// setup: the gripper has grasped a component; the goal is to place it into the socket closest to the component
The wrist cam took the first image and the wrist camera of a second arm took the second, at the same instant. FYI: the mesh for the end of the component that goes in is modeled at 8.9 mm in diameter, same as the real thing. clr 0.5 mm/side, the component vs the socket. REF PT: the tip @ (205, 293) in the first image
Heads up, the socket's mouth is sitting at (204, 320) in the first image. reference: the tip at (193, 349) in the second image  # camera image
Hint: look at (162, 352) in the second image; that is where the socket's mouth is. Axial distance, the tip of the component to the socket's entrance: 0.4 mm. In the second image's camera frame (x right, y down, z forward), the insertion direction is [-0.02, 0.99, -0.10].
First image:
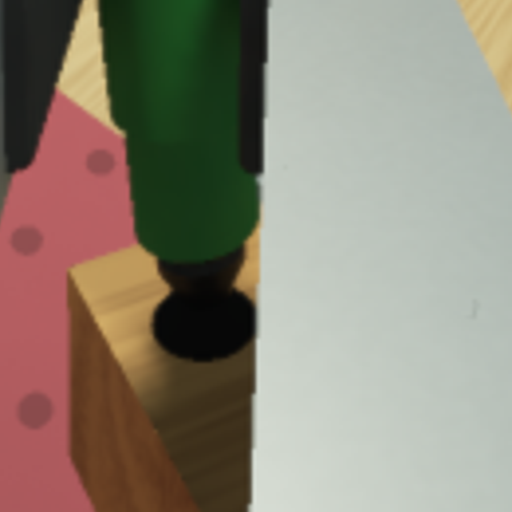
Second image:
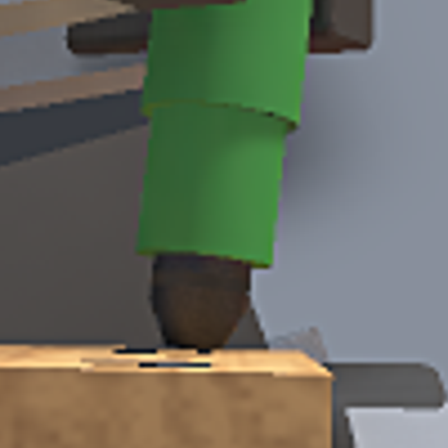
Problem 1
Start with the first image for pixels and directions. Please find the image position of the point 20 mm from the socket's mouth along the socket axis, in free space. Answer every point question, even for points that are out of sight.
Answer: (207, 135)

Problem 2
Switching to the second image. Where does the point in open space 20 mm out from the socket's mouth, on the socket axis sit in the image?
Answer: (168, 130)

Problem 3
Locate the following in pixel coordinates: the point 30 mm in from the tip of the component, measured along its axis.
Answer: (230, 23)

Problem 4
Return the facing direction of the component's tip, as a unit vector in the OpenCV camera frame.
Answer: [-0.11, 0.98, -0.18]

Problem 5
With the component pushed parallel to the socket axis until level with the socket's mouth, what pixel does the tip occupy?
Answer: (193, 354)

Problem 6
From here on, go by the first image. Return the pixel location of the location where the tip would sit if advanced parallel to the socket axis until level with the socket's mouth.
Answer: (205, 297)

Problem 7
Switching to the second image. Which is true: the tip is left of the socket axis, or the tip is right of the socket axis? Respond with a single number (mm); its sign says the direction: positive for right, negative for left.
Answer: 2.7

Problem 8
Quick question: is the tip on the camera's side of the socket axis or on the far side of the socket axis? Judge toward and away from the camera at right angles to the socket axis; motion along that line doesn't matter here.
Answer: camera's side

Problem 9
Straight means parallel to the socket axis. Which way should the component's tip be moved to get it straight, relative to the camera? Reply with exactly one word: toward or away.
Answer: away

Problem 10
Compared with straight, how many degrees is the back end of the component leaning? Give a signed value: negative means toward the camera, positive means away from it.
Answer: +4.1°

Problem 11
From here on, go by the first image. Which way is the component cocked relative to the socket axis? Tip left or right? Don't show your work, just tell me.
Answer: right

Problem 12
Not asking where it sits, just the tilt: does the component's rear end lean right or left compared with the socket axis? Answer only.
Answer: left

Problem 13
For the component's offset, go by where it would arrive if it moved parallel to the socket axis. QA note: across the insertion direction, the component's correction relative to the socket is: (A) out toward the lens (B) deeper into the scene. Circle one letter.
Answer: A

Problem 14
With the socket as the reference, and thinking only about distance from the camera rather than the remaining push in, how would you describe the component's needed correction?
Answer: Closer to the camera
